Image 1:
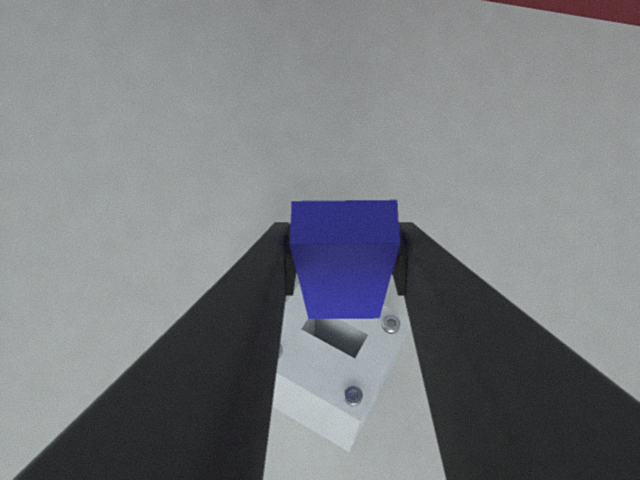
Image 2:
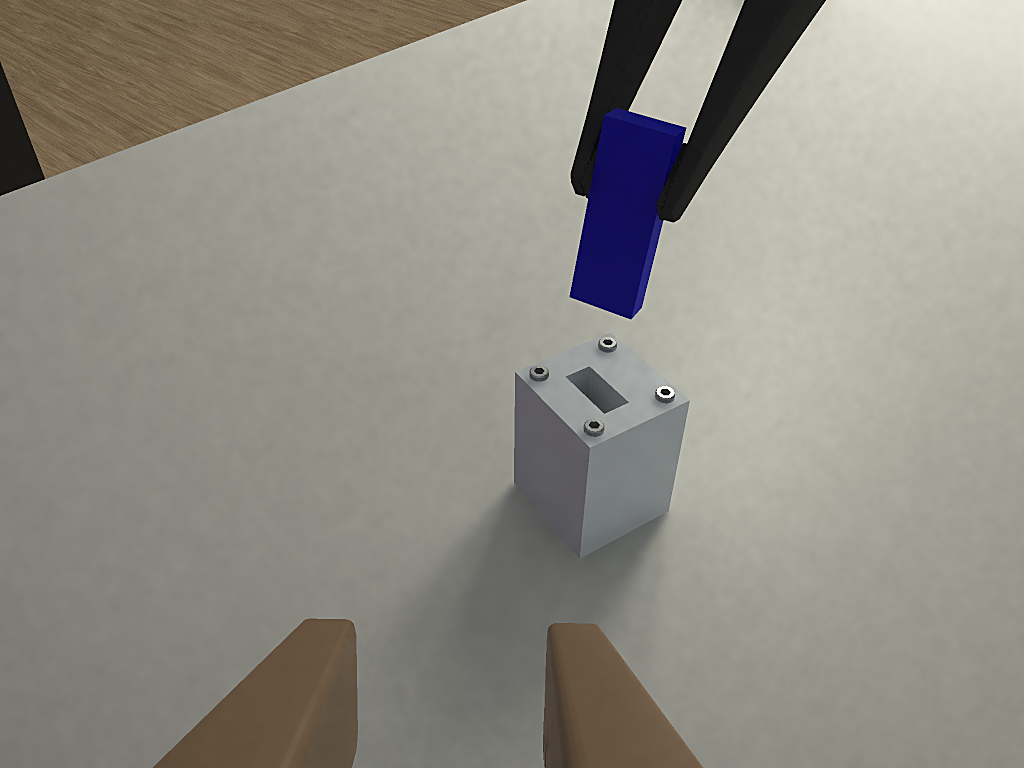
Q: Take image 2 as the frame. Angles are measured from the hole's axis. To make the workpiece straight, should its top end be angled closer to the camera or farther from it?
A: It should be angled closer to the camera.

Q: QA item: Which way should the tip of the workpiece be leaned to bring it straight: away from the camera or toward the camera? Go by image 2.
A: The tip should be leaned 7.5° away from the camera.

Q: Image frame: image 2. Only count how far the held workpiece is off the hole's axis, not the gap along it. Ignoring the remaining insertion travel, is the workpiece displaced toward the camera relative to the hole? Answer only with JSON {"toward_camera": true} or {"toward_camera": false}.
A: {"toward_camera": false}

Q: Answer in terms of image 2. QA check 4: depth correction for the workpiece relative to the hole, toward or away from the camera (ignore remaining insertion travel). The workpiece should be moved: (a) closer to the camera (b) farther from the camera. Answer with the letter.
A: a

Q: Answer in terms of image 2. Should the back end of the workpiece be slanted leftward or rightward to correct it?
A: It should be slanted leftward.

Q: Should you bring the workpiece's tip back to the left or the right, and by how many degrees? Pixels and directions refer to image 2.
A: The right, 6.1°

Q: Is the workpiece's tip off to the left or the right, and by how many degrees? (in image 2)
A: The left, 6.1°

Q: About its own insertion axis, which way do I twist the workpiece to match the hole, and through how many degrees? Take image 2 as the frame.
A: Clockwise, through 29.3 degrees.

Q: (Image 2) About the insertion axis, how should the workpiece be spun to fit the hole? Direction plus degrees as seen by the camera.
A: CW 29.3°

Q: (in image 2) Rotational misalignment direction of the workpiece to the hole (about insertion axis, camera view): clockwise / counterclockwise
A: counterclockwise
